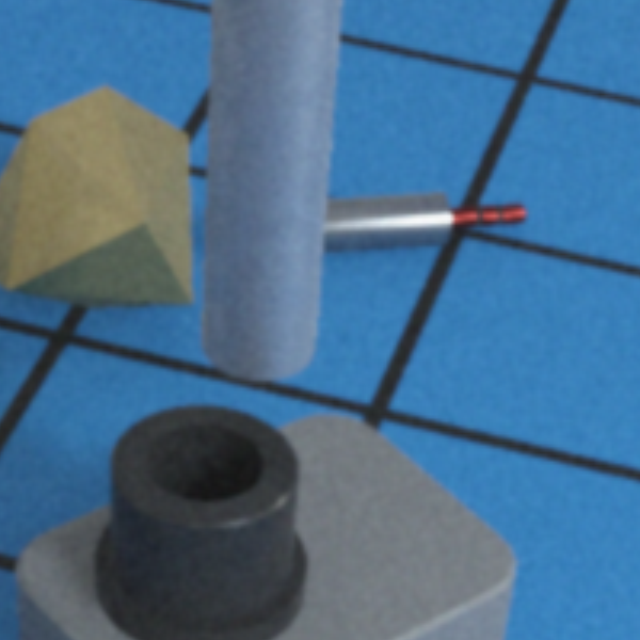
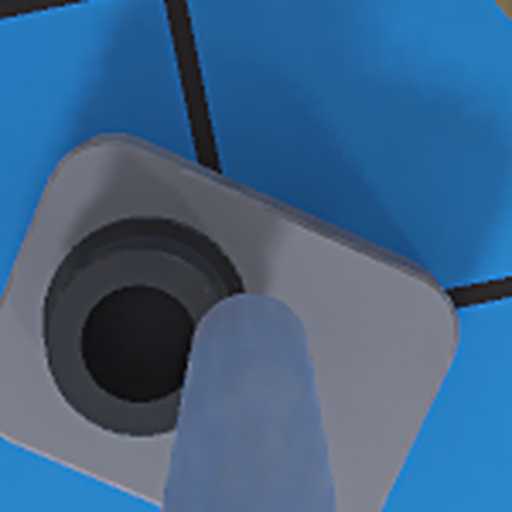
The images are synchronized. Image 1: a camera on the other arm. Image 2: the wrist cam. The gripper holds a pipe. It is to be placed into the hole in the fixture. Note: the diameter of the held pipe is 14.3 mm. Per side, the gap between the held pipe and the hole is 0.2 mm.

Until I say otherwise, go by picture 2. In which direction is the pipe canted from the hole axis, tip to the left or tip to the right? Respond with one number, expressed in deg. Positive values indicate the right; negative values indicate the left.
0.0
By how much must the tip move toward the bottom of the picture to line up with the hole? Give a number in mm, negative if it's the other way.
+0.5
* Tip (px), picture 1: (258, 345)
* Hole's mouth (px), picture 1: (204, 462)
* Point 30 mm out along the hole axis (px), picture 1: (212, 261)
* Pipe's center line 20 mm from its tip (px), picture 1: (265, 208)
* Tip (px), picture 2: (250, 352)
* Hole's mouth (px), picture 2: (139, 344)
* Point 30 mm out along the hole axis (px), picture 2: (124, 388)
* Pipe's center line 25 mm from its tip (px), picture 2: (250, 389)
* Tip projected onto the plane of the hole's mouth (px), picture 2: (250, 340)
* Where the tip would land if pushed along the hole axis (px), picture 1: (255, 401)
